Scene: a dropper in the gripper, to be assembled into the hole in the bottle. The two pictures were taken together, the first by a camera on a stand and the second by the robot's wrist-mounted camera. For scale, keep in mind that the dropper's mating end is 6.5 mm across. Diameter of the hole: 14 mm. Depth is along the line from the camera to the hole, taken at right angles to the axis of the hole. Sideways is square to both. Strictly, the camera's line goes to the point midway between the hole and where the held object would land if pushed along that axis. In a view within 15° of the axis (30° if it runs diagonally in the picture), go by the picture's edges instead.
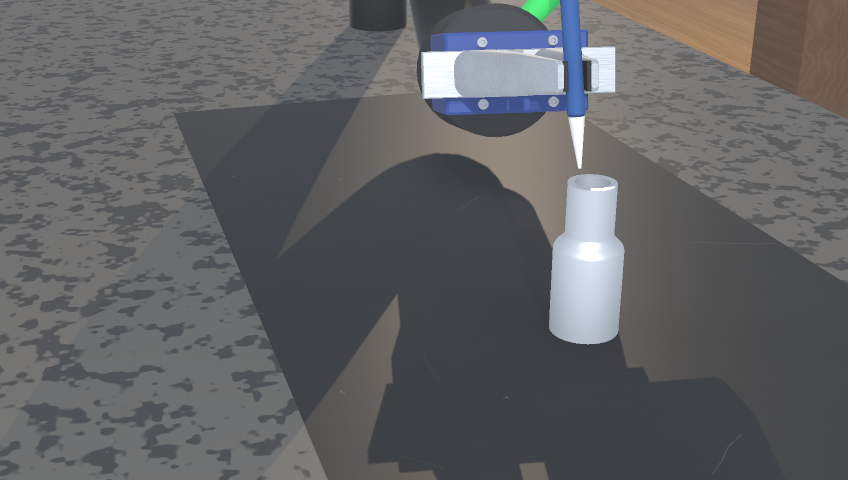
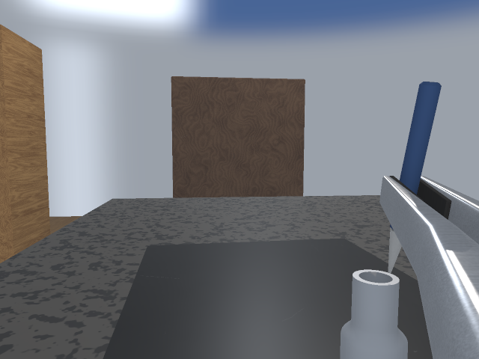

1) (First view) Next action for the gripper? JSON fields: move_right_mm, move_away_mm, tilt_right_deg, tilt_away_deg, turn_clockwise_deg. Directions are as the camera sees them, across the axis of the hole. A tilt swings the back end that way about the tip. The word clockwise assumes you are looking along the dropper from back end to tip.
{"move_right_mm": 5.3, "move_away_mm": -3.8, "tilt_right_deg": 7, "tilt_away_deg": -13, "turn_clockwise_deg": 0}
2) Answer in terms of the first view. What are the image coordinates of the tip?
(579, 168)
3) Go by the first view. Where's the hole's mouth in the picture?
(592, 182)
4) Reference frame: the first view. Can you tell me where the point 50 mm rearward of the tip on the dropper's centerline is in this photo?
(571, 38)
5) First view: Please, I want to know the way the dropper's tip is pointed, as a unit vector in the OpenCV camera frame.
[0.08, 0.99, 0.15]
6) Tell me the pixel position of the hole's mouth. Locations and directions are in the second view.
(375, 277)
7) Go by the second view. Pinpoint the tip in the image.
(389, 272)
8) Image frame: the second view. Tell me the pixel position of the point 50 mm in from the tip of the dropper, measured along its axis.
(414, 159)
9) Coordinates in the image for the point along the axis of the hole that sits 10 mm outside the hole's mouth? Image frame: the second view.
(376, 254)
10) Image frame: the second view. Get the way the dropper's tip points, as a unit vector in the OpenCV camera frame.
[-0.04, 0.94, 0.34]
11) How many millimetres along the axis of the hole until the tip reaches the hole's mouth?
4 mm
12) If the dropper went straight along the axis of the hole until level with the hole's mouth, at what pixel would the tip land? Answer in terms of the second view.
(389, 281)
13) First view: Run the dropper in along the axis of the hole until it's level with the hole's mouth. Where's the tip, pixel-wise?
(579, 178)
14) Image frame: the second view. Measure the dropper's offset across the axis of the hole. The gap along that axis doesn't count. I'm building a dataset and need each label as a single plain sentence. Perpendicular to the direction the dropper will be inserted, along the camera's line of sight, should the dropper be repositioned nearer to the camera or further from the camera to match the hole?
It should be repositioned further from the camera.
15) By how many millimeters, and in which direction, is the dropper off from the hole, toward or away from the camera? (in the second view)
3 mm toward the camera
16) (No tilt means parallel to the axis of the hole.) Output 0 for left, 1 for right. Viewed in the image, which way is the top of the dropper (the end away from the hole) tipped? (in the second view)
1
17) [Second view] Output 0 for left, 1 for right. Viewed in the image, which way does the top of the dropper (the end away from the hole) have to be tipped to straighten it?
0
